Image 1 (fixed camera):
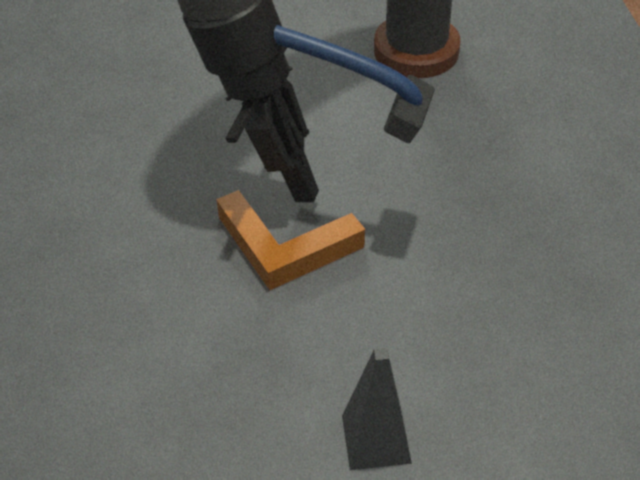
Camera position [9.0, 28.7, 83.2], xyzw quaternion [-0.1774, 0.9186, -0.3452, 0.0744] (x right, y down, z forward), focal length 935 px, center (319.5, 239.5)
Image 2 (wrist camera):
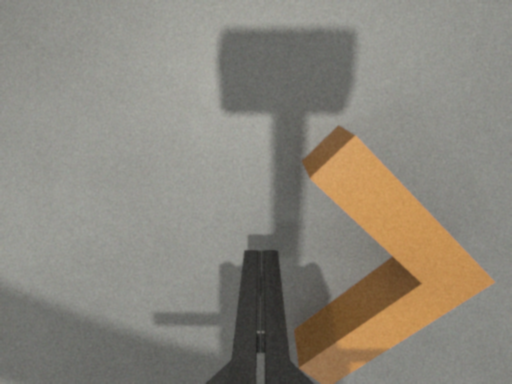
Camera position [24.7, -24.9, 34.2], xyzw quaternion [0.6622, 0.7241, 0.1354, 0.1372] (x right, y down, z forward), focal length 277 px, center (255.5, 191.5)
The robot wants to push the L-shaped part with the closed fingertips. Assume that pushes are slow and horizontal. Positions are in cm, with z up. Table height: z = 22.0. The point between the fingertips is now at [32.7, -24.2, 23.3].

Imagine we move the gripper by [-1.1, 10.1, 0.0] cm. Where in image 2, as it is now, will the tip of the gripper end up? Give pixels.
[480, 260]

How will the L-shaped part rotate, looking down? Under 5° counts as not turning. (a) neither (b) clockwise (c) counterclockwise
b
